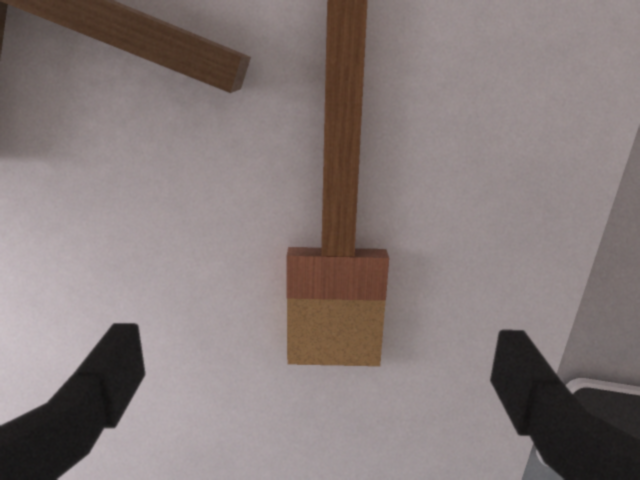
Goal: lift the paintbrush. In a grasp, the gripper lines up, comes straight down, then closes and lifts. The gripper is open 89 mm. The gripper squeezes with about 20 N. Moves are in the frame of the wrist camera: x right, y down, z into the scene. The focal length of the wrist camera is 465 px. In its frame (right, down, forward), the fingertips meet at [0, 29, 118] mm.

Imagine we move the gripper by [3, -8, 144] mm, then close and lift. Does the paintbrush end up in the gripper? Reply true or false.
true
